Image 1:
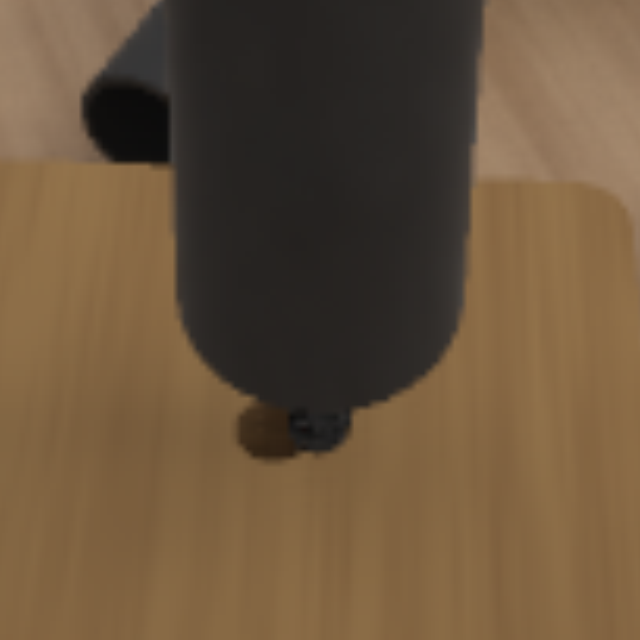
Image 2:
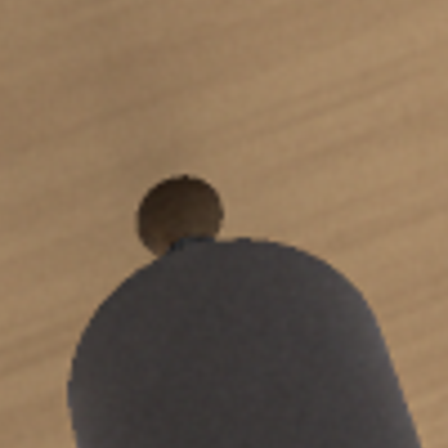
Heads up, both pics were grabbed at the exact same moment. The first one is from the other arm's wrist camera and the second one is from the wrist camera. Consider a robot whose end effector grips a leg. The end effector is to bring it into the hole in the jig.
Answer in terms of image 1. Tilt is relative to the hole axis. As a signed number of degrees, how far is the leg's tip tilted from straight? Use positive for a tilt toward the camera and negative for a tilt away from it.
-10°
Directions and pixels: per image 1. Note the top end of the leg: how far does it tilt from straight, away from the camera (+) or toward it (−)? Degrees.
-10°
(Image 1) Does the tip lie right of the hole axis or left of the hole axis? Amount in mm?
4 mm right
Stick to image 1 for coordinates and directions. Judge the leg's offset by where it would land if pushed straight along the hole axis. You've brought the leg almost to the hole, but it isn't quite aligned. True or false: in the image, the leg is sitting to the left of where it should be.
False
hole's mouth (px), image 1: [273, 430]
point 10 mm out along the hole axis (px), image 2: [213, 259]
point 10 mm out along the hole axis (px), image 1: [274, 359]
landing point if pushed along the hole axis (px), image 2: [193, 262]
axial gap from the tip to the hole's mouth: 1 mm
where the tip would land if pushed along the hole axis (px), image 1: [318, 431]
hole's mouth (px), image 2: [179, 218]
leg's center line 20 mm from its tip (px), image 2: [225, 366]
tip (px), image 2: [195, 265]
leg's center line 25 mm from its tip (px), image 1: [320, 278]
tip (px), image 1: [319, 427]
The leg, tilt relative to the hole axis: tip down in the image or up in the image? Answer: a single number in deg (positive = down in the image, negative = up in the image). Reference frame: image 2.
-1
